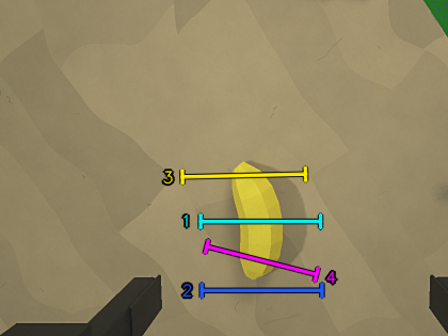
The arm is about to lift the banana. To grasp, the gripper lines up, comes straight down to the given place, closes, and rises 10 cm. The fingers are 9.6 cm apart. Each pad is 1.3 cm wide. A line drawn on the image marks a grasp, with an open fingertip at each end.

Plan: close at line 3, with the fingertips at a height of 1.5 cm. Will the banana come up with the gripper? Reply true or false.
false
